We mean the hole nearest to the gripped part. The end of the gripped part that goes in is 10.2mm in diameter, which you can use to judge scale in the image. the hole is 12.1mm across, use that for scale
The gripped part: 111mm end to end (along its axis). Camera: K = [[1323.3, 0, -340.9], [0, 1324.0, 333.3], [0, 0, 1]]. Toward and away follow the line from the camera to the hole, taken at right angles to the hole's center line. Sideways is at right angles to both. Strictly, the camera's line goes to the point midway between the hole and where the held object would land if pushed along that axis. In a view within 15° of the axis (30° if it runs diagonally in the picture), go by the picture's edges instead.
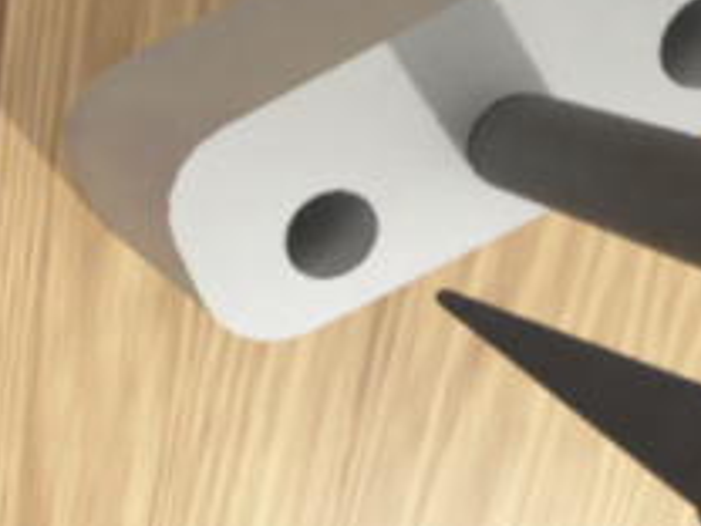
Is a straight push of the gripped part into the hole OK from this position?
Yes. It's lined up and straight, so slide it straight in.
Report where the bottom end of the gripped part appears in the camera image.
[443, 296]
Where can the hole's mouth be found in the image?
[331, 235]
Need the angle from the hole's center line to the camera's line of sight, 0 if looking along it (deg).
31
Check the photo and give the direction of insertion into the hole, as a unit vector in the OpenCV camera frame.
[0.00, -0.34, 0.94]
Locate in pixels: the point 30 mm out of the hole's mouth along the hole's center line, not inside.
[464, 310]
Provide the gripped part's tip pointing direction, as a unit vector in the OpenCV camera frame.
[0.01, -0.34, 0.94]
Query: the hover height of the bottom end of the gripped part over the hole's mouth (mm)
26
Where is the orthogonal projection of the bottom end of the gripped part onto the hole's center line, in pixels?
[443, 298]
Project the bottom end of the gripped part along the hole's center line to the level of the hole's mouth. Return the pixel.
[331, 233]
